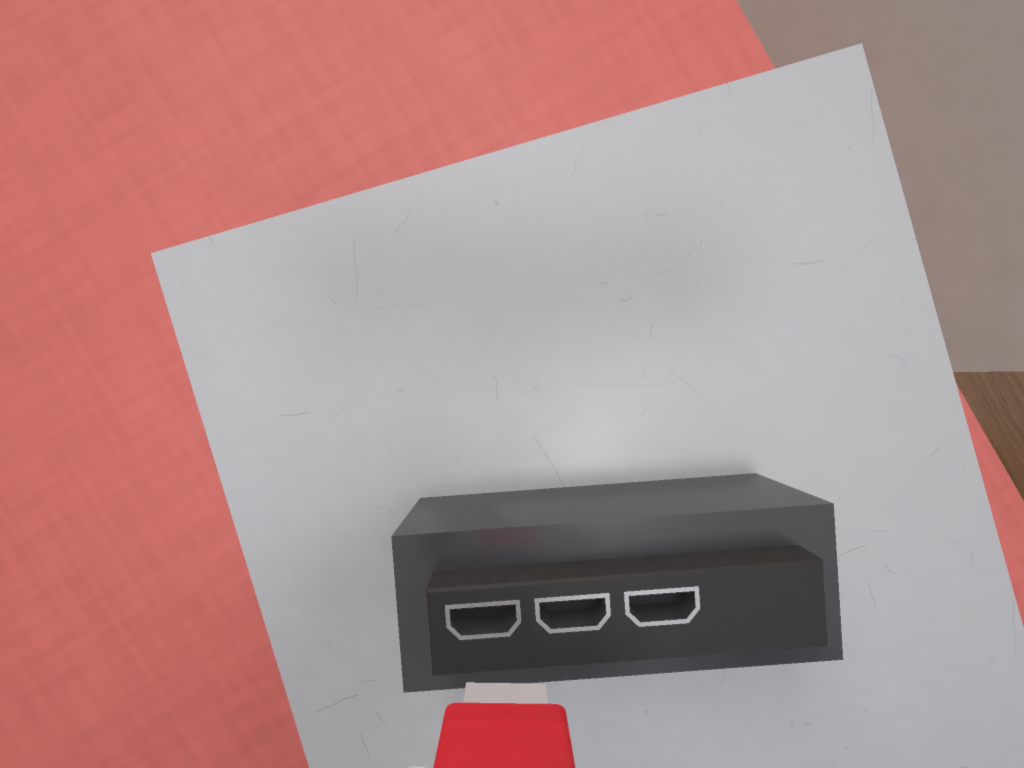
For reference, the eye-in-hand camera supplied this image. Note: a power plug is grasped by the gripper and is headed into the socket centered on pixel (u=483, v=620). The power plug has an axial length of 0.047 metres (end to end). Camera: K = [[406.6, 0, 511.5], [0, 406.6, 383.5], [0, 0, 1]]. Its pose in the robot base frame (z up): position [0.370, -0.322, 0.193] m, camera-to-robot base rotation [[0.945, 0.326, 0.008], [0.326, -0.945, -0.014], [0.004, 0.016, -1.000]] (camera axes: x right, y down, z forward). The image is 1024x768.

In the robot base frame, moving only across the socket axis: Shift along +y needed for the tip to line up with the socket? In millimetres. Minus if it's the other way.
+3.9
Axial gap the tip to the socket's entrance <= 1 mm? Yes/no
No
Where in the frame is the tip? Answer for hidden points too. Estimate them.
(505, 698)
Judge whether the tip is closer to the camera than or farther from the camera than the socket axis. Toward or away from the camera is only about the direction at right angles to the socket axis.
Farther
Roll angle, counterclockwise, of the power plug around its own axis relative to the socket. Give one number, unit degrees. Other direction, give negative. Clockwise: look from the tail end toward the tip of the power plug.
-5.1
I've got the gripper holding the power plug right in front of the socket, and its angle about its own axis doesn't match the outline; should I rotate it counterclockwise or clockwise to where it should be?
Rotate it 5.1° counterclockwise.
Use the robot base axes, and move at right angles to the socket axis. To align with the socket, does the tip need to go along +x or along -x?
-x
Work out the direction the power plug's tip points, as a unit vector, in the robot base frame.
[0.01, -0.02, -1.00]
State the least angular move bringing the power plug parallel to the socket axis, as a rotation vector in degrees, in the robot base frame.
[1, 1, 0]
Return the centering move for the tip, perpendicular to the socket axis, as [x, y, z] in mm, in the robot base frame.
[-8.0, 3.9, 0.0]
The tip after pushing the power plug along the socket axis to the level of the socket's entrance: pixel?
(506, 642)
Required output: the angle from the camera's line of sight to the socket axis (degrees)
31.2 degrees
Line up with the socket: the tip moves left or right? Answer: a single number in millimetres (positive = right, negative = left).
-6.7
